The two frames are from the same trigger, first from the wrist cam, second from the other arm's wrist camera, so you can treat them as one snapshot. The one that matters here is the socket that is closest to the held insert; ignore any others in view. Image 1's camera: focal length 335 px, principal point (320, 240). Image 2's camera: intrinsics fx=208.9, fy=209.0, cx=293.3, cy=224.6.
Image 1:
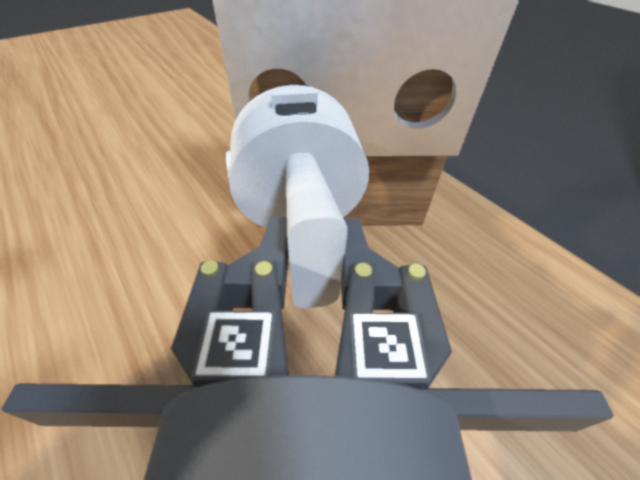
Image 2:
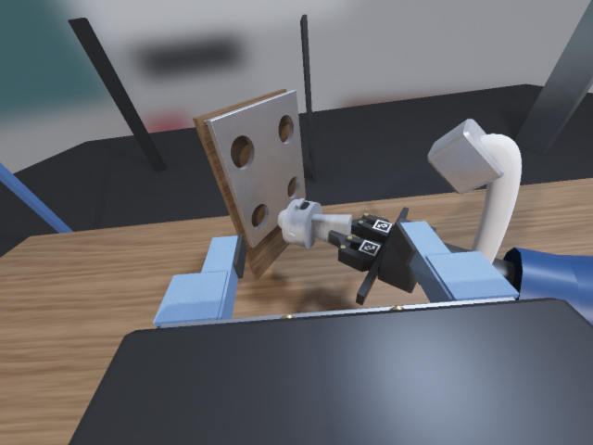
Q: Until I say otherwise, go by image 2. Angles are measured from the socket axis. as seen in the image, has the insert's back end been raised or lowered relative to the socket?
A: it's been raised.
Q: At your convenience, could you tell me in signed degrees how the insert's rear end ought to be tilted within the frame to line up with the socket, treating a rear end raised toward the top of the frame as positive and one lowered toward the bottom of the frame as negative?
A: -5°
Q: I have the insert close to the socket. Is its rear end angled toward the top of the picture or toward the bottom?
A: Top
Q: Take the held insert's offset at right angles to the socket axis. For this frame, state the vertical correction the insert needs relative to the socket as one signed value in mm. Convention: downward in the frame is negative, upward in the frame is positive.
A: -6.1 mm
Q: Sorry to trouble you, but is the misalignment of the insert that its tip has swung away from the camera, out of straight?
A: No
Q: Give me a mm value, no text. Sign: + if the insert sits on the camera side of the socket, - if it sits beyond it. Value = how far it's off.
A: -2.8
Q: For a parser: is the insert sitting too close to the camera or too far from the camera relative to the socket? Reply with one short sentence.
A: It is too far from the camera.
